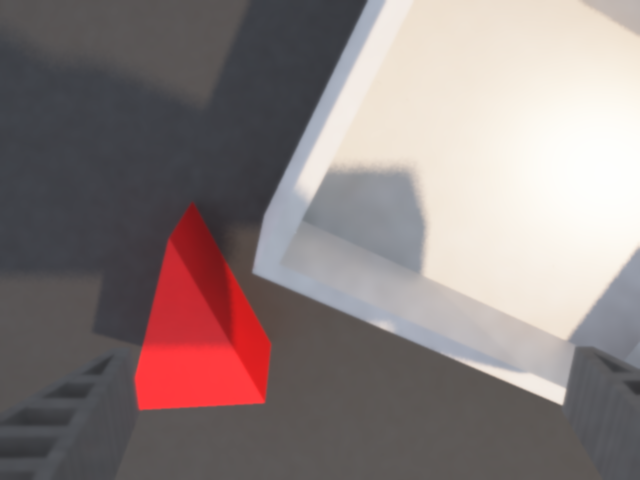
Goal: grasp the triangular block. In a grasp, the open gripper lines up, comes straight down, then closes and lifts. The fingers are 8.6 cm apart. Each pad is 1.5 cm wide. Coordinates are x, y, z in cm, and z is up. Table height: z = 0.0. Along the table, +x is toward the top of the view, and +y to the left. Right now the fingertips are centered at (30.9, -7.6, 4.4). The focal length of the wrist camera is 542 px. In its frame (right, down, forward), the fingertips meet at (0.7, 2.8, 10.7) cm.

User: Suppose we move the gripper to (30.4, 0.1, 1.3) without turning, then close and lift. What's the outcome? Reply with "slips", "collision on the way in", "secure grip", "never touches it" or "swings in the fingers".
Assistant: collision on the way in

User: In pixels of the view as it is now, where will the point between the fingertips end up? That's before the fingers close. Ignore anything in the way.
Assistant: (38, 324)

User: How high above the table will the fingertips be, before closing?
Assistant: 1.3 cm
